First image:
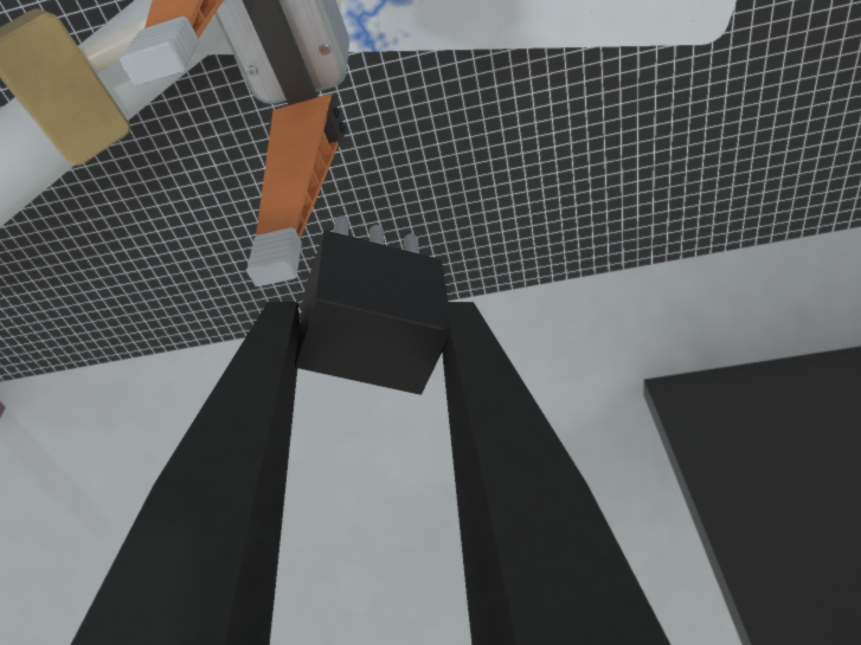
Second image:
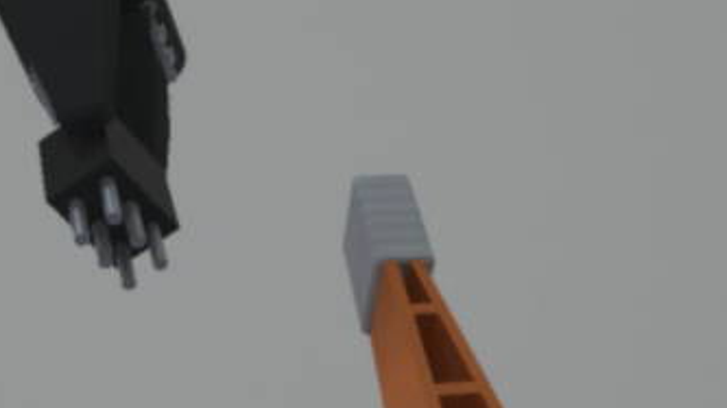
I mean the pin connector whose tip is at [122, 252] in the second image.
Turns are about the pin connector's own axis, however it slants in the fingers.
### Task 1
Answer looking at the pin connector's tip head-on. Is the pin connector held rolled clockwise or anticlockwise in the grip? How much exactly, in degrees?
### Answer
17° anticlockwise
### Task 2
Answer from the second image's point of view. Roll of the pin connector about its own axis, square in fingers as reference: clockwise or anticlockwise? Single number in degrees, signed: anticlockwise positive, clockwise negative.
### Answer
+17
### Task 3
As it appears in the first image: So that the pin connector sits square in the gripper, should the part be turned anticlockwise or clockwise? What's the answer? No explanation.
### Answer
anticlockwise
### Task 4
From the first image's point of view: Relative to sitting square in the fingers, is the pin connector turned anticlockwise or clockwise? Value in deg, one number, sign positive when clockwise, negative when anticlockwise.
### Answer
+17
